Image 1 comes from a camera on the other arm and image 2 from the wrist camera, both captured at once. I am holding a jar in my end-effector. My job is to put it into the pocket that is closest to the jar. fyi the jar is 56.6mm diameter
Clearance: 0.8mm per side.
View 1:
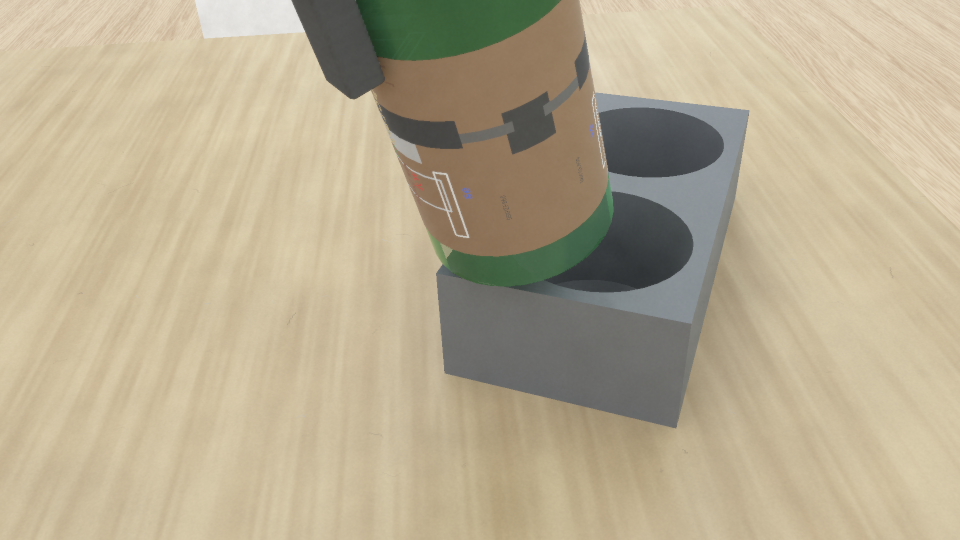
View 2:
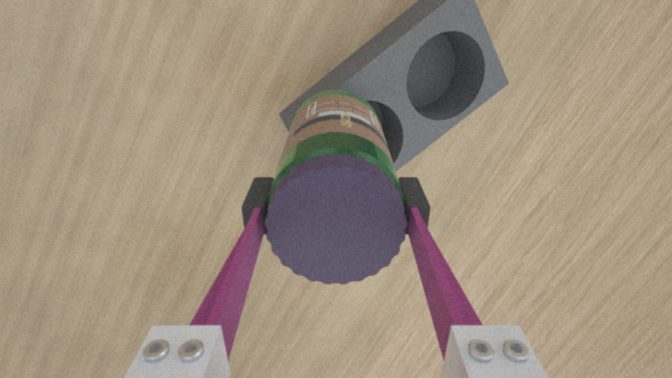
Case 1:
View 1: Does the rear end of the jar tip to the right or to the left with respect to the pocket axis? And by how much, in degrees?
11° left

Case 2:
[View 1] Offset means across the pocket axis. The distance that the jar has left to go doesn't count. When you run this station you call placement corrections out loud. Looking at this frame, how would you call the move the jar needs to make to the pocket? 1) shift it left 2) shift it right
2

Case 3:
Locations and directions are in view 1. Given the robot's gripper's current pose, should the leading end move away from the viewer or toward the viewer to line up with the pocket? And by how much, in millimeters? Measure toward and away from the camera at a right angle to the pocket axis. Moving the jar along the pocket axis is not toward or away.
5.1 mm away

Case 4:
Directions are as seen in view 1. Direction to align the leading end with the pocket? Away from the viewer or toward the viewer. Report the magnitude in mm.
5.1 mm away

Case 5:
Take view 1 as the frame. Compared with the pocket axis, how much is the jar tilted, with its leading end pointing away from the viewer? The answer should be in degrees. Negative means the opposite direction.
11

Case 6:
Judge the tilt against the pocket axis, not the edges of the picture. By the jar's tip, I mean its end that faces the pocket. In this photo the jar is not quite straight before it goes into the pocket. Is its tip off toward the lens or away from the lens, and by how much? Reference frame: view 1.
Away from the lens, 11°
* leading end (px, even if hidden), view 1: (522, 221)
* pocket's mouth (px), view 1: (599, 236)
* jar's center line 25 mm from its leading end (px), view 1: (504, 159)
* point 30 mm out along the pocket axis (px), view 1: (603, 151)
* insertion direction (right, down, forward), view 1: [0.04, 0.81, 0.58]
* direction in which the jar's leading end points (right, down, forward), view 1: [0.24, 0.67, 0.70]
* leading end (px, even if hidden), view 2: (335, 133)
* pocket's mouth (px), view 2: (363, 143)
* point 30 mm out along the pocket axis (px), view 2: (379, 158)
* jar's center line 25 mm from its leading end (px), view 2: (335, 148)
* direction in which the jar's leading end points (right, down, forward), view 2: [0.00, -0.47, 0.88]
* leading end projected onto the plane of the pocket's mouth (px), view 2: (332, 130)
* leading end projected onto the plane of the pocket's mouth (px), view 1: (522, 244)
